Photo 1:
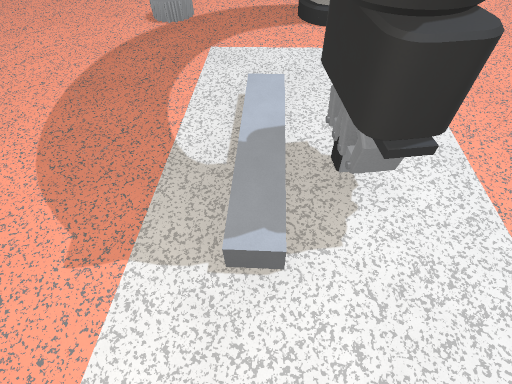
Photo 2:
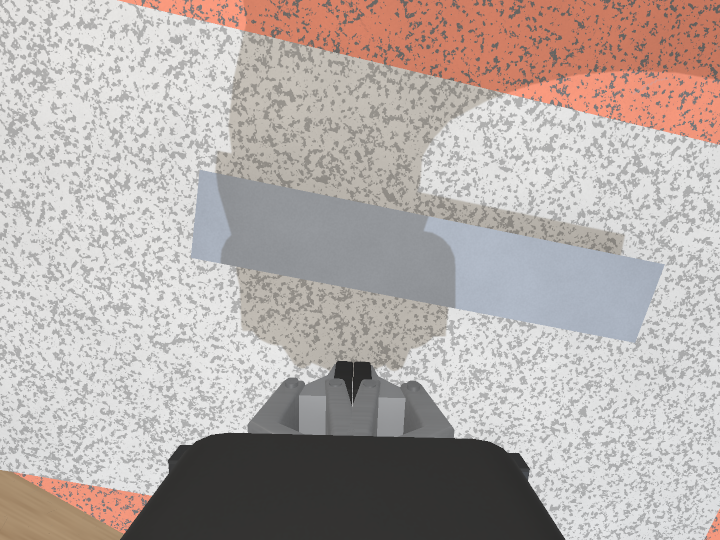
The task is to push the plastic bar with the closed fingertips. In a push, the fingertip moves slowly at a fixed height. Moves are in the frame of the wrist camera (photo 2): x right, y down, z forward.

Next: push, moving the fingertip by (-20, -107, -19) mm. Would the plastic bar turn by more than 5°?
Yes.

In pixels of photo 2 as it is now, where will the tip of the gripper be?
(294, 105)

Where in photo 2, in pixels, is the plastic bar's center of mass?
(423, 257)

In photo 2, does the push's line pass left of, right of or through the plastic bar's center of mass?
Left of it
